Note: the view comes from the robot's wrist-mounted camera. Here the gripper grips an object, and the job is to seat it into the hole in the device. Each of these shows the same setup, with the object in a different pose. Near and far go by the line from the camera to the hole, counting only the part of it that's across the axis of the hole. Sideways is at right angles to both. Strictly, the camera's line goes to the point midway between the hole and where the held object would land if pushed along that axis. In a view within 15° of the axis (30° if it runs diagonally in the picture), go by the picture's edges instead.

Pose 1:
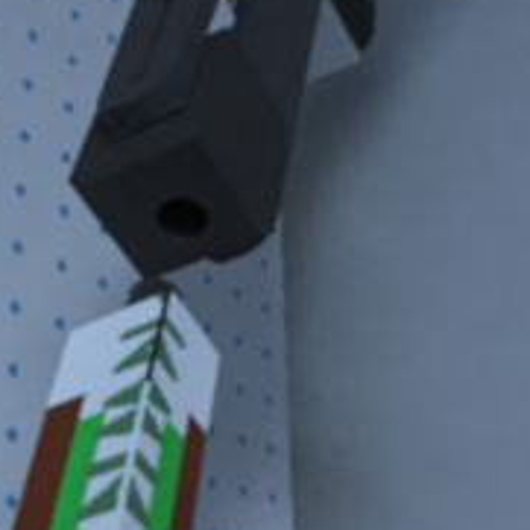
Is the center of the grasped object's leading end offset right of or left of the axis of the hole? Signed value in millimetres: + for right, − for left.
-1
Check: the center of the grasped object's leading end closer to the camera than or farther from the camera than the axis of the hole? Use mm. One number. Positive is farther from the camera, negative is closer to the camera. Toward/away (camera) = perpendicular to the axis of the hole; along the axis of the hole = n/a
-3
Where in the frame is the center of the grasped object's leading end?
(156, 298)
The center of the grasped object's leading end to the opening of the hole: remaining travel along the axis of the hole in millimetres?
25 mm

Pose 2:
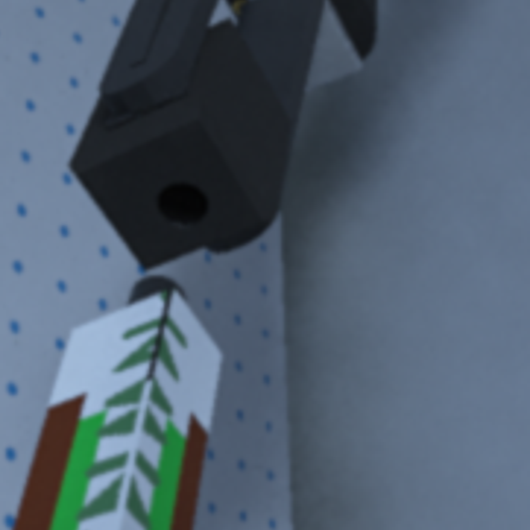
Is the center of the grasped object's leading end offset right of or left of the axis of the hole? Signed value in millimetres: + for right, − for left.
0
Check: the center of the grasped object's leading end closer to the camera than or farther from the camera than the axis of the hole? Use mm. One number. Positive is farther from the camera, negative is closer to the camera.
0
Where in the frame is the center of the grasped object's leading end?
(158, 295)
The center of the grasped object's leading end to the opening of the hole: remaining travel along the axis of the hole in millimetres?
26 mm

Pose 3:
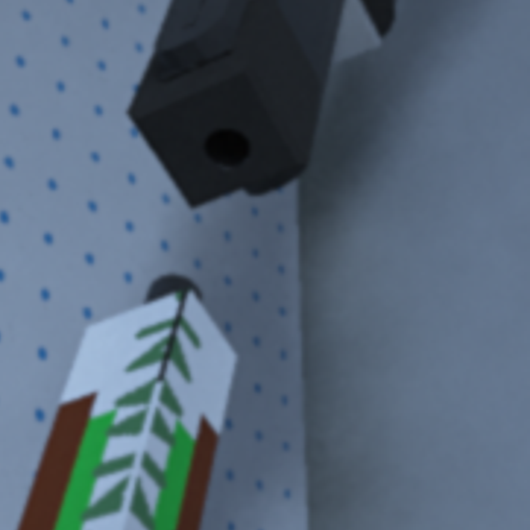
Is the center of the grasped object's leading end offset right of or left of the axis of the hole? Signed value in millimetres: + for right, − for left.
-2
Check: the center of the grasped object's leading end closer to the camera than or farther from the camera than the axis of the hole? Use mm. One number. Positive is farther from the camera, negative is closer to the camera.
-6
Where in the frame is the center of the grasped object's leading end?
(175, 295)
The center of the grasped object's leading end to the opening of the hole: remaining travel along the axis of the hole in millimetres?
55 mm

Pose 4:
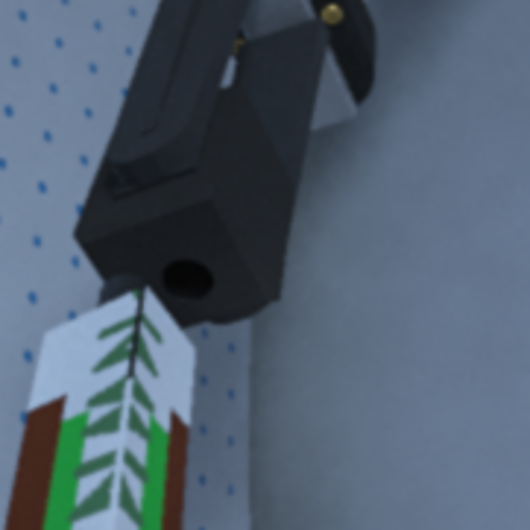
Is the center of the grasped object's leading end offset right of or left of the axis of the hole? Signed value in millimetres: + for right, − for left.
-9
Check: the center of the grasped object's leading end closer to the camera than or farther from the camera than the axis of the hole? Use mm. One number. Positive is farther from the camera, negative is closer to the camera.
-6
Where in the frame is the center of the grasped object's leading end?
(127, 295)
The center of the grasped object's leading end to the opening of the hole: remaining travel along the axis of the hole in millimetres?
15 mm

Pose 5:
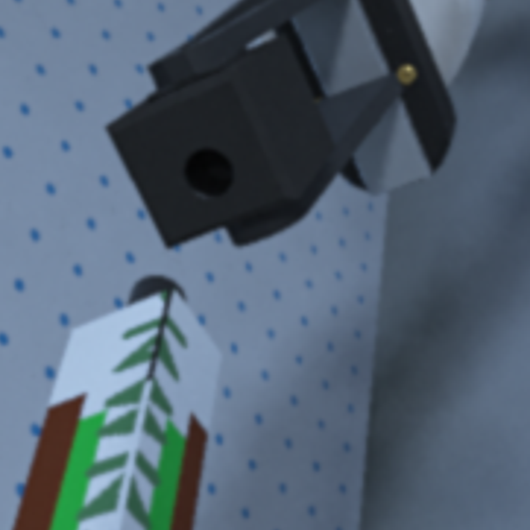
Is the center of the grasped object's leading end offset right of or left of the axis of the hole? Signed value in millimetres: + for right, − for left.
0
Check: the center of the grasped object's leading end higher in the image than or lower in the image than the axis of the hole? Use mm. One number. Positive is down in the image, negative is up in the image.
11
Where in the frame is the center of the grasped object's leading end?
(158, 295)
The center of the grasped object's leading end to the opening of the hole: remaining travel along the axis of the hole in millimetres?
30 mm

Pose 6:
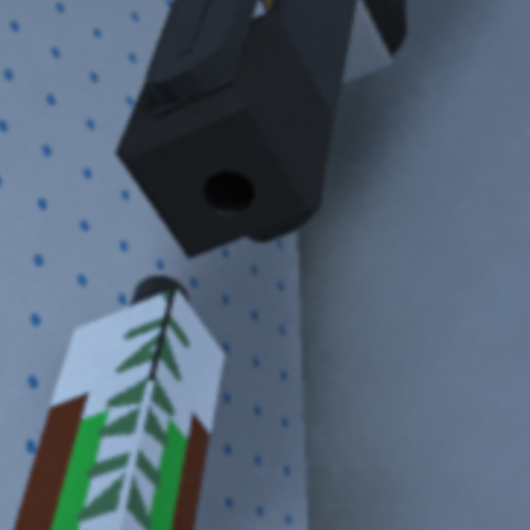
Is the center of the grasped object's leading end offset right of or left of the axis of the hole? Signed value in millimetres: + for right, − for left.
-7
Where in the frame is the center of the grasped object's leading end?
(161, 295)
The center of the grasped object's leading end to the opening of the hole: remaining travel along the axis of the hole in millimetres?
29 mm

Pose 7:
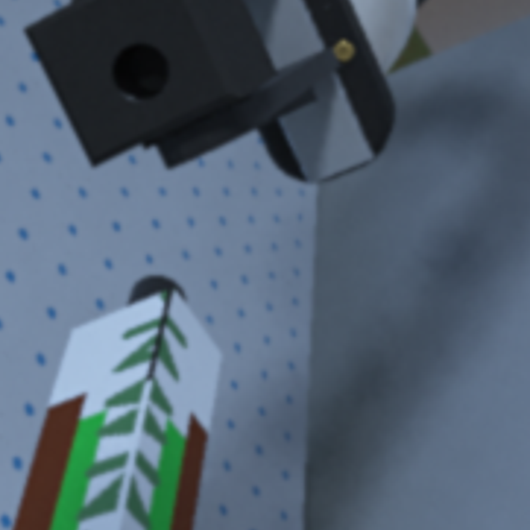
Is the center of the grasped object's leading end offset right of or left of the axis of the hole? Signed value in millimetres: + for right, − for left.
3
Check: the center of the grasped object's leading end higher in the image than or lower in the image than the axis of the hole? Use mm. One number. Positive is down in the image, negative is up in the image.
34
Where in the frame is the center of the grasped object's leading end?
(158, 295)
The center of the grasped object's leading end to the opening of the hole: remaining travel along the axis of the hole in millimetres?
9 mm

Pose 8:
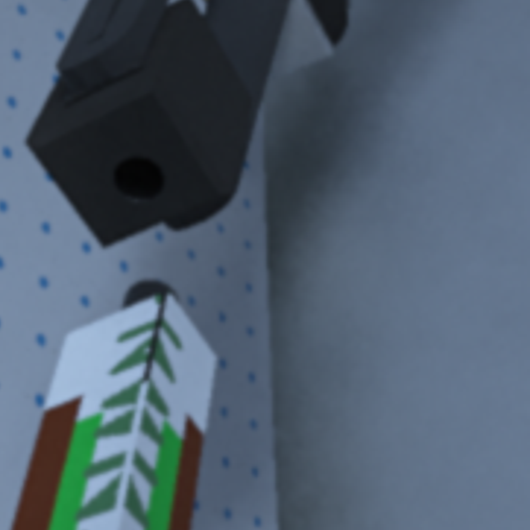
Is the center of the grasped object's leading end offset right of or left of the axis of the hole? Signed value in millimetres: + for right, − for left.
8
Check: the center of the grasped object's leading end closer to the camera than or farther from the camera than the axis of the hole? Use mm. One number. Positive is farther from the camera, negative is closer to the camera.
3
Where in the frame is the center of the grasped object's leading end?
(152, 300)
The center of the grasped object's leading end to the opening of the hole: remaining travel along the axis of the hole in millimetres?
27 mm
